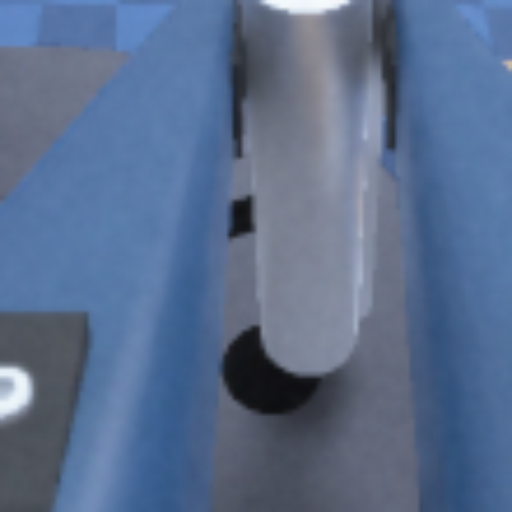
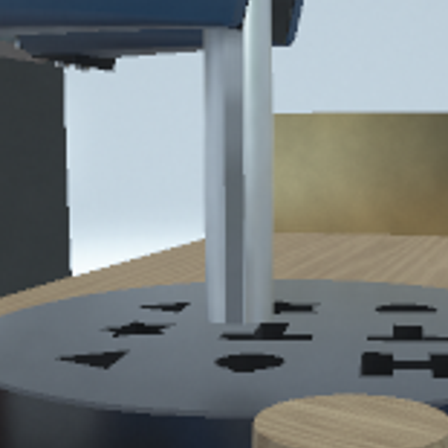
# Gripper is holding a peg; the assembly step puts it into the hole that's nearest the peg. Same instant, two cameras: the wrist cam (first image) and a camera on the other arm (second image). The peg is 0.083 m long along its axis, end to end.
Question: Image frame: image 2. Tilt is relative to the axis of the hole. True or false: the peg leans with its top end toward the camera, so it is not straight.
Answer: False
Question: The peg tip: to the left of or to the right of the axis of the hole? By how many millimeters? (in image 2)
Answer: 2.1 mm left
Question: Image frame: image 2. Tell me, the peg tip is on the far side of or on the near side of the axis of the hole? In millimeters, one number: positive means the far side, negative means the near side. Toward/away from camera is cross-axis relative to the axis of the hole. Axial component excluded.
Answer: -4.9
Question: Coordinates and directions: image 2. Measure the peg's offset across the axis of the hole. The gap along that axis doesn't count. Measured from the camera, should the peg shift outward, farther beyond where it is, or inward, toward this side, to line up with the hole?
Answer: Outward
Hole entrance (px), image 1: (271, 368)
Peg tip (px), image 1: (309, 330)
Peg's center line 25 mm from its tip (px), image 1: (308, 244)
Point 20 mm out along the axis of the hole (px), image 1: (278, 301)
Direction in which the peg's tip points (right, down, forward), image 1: [-0.02, 0.66, 0.75]
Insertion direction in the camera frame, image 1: [-0.09, 0.68, 0.73]
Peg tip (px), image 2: (239, 319)
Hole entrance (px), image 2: (249, 361)
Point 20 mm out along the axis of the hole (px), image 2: (248, 271)
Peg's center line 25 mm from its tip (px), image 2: (238, 201)
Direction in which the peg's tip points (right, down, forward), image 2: [0.01, 0.99, 0.16]
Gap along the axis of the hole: 10.3 mm
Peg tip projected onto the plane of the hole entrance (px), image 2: (240, 366)
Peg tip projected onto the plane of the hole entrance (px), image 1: (305, 363)
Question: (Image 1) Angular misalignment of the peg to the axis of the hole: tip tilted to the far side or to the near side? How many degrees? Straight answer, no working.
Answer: 2 degrees to the far side
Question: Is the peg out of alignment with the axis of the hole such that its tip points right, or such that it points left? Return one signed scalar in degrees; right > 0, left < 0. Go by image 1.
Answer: 4
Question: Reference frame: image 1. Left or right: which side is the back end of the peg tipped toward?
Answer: Left
